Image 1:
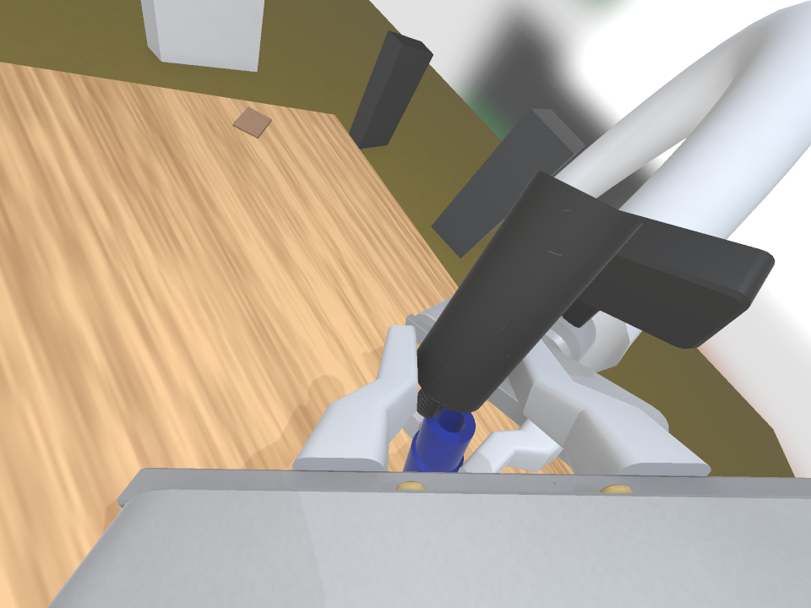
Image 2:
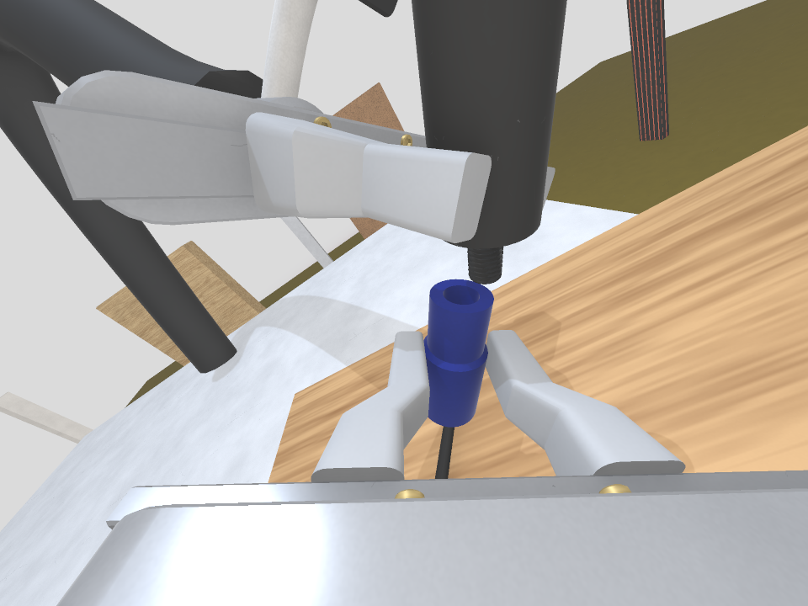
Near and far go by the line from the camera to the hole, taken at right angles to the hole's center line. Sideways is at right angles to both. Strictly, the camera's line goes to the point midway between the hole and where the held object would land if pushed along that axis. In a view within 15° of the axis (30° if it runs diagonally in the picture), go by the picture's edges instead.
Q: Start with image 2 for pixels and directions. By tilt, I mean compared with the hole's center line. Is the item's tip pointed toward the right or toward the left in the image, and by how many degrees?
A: Toward the right, 8°

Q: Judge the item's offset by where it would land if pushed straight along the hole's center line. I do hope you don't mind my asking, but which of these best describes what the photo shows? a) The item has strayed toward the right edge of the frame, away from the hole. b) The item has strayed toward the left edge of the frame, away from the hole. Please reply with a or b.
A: a

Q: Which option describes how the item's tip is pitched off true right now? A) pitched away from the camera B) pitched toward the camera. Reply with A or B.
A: A

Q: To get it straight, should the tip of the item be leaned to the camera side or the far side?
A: Lean it 11° to the camera side.

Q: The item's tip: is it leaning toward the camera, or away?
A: away

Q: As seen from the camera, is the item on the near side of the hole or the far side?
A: far
